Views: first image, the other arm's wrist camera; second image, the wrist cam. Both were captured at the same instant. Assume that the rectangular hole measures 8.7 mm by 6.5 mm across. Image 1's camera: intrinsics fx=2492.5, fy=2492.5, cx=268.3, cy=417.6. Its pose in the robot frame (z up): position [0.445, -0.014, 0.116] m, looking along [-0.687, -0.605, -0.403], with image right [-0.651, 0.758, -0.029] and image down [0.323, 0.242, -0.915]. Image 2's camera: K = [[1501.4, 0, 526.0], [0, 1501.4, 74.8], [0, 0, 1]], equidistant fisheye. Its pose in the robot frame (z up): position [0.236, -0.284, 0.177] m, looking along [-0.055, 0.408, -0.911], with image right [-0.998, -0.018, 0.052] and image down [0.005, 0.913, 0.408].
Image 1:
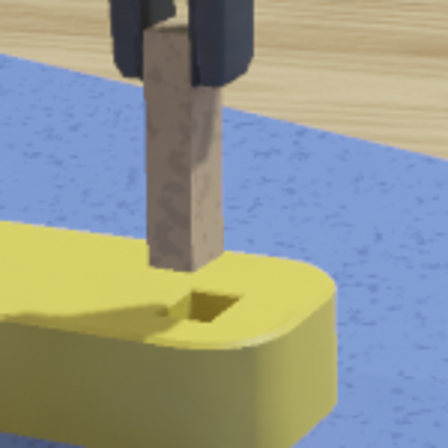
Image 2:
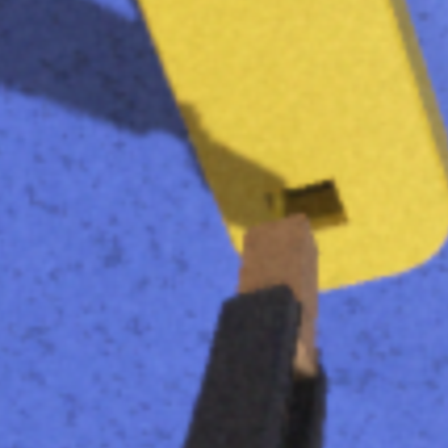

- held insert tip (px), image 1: (185, 260)
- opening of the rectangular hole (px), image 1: (199, 304)
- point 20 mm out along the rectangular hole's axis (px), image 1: (192, 134)
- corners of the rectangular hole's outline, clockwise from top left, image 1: (156, 314), (191, 288), (242, 295), (208, 321)
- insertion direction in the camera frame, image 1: [0.03, 0.91, 0.40]
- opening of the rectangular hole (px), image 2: (307, 210)
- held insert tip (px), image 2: (282, 239)
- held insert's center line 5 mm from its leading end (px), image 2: (280, 260)
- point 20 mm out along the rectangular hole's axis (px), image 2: (293, 296)
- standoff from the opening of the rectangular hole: 6 mm
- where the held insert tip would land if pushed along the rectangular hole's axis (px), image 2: (286, 214)
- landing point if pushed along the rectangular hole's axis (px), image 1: (188, 312)

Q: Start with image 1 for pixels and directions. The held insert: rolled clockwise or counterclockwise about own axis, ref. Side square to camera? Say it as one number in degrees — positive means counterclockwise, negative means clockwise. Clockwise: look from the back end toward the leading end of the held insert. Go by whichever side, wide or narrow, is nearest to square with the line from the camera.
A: -27.3

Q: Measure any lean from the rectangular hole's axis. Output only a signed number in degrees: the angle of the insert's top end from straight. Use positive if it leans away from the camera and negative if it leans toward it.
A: 2.5

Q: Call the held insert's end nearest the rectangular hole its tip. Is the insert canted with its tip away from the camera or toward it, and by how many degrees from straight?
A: Tip toward the camera, 2.5°

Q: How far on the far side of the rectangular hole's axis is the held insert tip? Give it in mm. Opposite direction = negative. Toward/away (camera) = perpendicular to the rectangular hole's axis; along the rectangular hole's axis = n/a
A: -2

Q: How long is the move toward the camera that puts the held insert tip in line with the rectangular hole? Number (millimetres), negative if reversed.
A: -2
